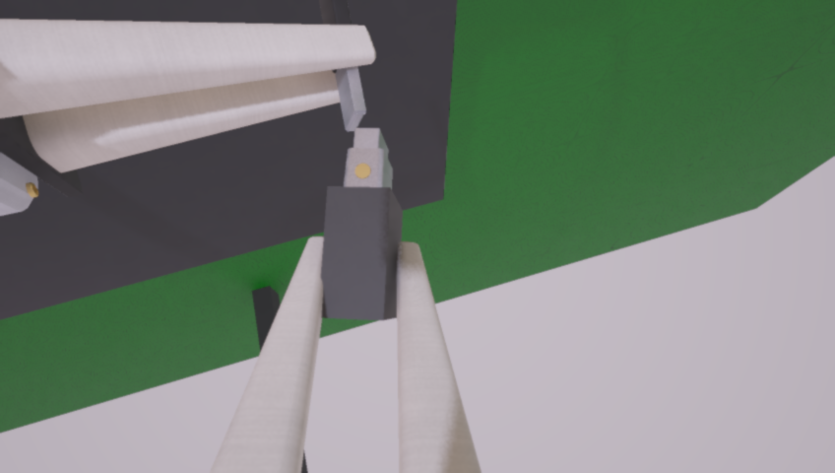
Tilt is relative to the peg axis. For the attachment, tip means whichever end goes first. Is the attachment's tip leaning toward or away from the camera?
It's leaning away from the camera.
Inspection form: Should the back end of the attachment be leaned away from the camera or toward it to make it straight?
The back end should be leaned 2° away from the camera.
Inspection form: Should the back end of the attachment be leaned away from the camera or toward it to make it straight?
The back end should be leaned 2° away from the camera.
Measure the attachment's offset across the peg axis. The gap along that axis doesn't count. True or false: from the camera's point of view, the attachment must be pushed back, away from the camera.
True
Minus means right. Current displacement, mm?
-5.3 mm
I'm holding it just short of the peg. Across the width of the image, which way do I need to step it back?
To the left.
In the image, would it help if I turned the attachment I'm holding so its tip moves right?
No
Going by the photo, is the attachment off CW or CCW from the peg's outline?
It's off 26° CCW.
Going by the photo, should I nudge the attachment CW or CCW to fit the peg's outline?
Nudge it 26° CW.
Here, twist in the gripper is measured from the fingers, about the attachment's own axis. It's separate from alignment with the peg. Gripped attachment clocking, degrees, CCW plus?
+12°
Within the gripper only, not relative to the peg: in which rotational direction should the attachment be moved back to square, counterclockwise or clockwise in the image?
Clockwise
